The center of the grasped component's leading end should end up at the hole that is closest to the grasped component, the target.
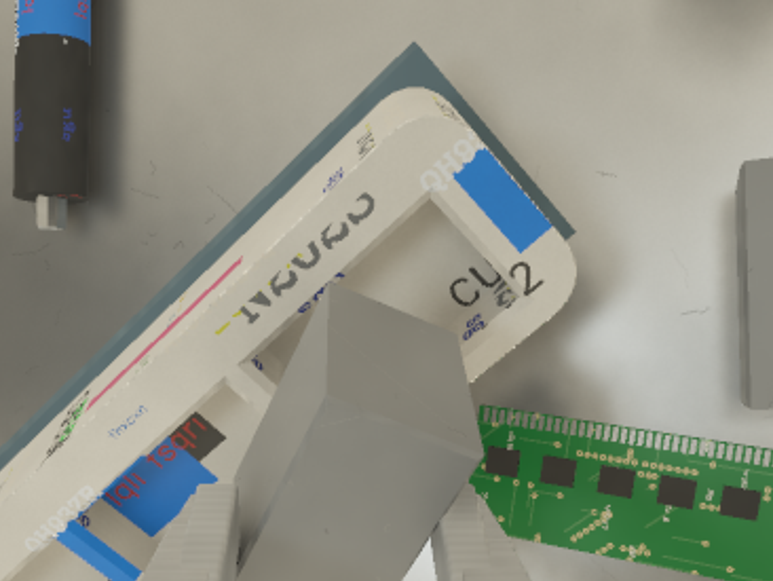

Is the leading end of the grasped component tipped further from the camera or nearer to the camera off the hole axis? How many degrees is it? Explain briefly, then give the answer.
Leading end at (339, 406)
30 mm back along its center line: (339, 494)
If it were straight, that would be at (343, 482)
The difference has a component of 12.6 px further from the camera
At about 4.7 px/mm, that's 12.6 / 4.7 = 2.7 mm
Its rear end leans asin(2.7 / 30) = 5° that way, so its leading end points nearer to the camera
Final answer: Nearer, 5°
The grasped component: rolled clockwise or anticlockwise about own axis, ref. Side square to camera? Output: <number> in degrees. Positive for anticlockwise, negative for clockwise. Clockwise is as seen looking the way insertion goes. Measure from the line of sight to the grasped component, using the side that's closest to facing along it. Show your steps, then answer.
Across its leading end, its midline runs from (282, 384) to (395, 428)
Square to the camera, that would run from (277, 407) to (402, 406)
So it's rolled about 24° clockwise
Final answer: -24
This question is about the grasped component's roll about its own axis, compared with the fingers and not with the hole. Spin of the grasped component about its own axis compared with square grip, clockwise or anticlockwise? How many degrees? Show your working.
Across its leading end, its midline runs from (282, 384) to (395, 428)
Square in the fingers, that would run from (277, 406) to (402, 407)
So it's rolled about 24° clockwise
Final answer: Clockwise, 24°
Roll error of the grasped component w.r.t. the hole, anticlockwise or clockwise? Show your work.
Across its leading end, its midline runs from (282, 384) to (395, 428)
Matched to the hole, that would run from (296, 367) to (381, 444)
So it's rolled about 22° anticlockwise
Final answer: Anticlockwise
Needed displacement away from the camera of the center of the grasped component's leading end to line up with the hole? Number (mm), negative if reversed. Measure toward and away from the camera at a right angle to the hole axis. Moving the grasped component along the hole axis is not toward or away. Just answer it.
-9.3
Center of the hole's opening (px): (383, 333)
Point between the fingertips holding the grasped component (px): (335, 514)
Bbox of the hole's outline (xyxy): [249, 200, 521, 449]
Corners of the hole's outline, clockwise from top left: (249, 365), (431, 200), (521, 300), (341, 449)
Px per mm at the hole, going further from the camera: 4.2
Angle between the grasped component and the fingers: 6°
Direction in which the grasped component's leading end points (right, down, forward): [0.00, -0.54, 0.84]
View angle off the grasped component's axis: 32°
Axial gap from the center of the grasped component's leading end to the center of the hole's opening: 14.9 mm
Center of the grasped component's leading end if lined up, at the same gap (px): (388, 361)
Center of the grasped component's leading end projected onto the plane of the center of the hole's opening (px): (338, 376)
